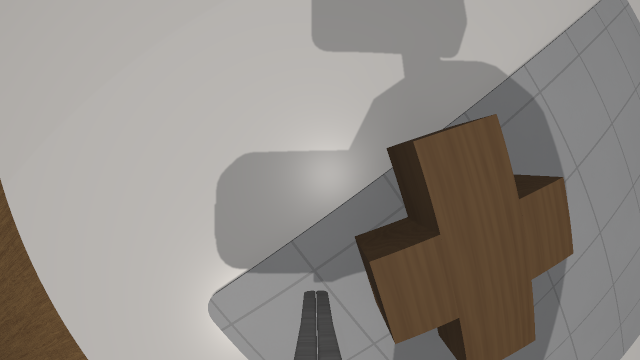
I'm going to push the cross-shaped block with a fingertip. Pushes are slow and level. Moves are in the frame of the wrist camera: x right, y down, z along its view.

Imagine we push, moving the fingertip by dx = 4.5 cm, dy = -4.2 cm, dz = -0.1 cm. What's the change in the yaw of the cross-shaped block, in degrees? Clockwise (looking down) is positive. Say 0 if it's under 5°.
40

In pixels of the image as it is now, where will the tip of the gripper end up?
[452, 172]
